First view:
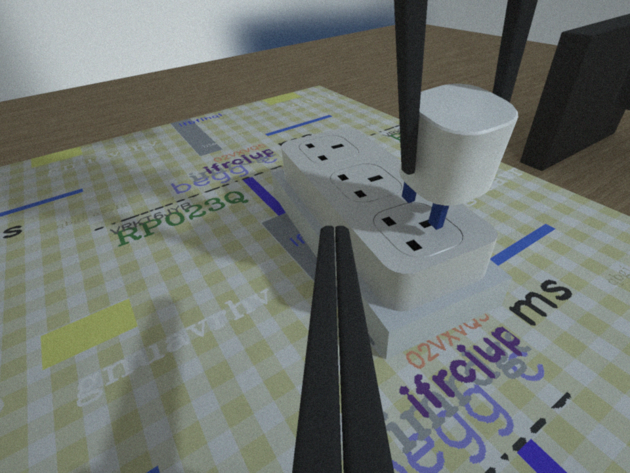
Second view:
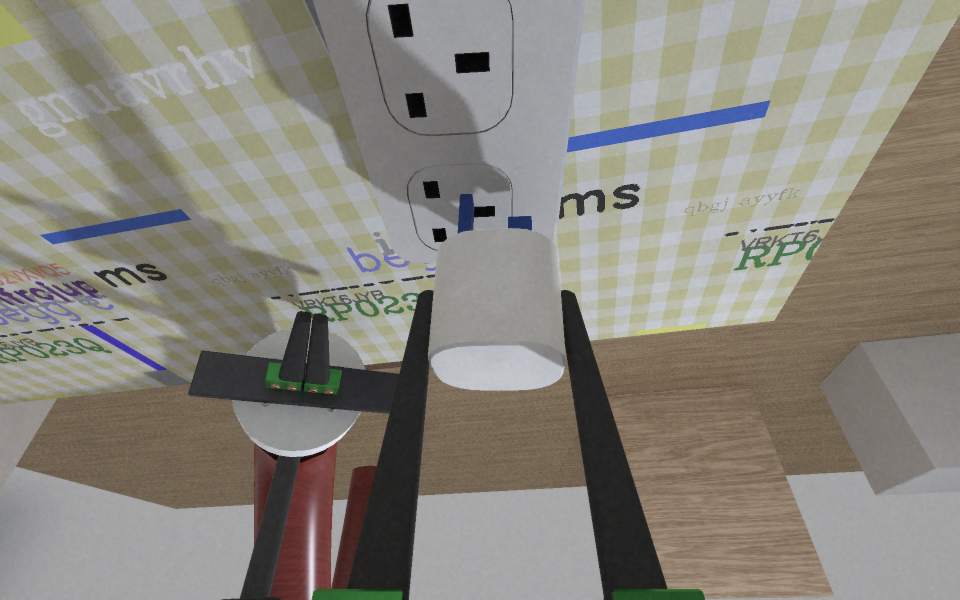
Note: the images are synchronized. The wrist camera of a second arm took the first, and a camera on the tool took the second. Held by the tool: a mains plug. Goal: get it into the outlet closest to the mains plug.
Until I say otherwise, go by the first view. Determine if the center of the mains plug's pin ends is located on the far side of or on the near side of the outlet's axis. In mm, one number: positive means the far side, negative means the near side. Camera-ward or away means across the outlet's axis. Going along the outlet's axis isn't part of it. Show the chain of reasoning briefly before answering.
The first view: tip at [435, 205], outlet at [416, 227]
The second view: tip at [498, 219], outlet at [461, 212]
Let g be the gap along the axis, d the offset away from the first view's camera, and s the offset to the right in the first view
s ≈ 7.8 mm
In the first view it looks 12.3 mm out along the axis: 0.8 g + 0.6 d - 0.02 s = 12.3
In the second view it looks 2.0 mm out along the axis: 0.67 g - 0.6 d + 0.44 s = 2.0
Solving: g = 7.5 mm, d = 10.8 mm
So: +10.8
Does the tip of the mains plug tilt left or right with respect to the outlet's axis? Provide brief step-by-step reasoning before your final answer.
Tip at [435, 205]
50 mm back along its center line: [459, 117]
If it were straight, that would be at [452, 110]
The difference has a component of 7.4 px right
At about 2.47 px/mm, that's 7.4 / 2.47 = 3.0 mm
Its tail end leans asin(3.0 / 50) = 3° that way, so its tip points left
So: Left
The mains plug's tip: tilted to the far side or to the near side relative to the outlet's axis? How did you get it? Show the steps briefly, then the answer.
If it were straight, the mains plug would be seen about 56° from end-on
It's seen about 50° from end-on
Its tail end leans 56 - 50 = 6° to the near side, so its tip points to the far side
So: Far side
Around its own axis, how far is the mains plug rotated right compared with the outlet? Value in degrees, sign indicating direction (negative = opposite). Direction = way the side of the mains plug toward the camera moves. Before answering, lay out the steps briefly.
Across its tip, its midline runs from [418, 190] to [454, 222]
Matched to the outlet, that would run from [419, 190] to [453, 223]
So it's rolled about 2° right
So: +2
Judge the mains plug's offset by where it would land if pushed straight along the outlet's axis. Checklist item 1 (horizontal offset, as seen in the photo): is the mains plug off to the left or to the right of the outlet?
Right
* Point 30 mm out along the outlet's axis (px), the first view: [423, 176]
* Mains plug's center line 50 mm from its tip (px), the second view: [497, 354]
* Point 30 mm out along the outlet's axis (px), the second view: [460, 276]
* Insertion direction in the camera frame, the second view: [0.00, -0.81, 0.59]
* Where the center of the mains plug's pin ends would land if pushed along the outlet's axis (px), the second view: [497, 205]
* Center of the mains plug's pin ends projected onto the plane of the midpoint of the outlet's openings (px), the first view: [433, 217]
